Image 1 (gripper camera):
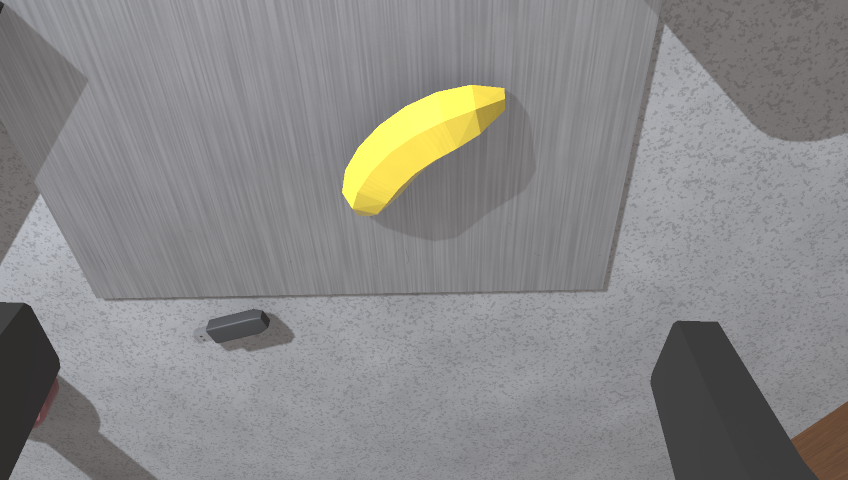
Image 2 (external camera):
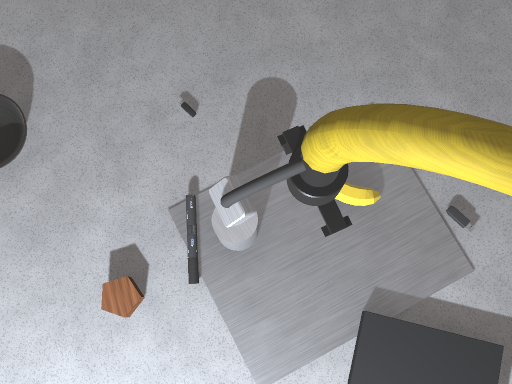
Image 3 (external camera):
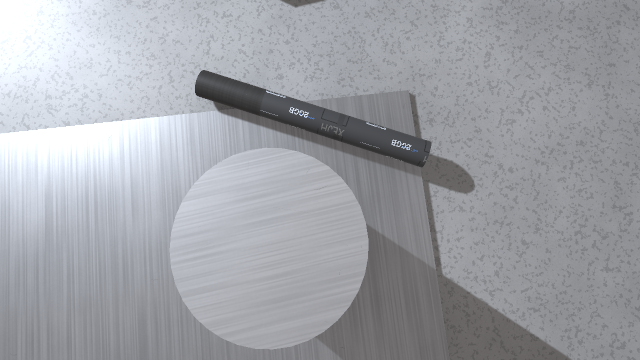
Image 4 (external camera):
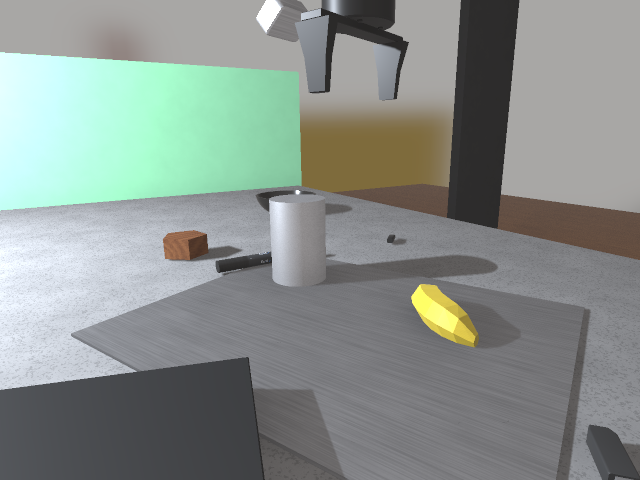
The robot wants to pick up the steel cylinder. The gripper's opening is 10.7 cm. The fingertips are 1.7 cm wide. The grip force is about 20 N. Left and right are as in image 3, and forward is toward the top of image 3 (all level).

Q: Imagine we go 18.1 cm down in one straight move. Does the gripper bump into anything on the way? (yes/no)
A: yes
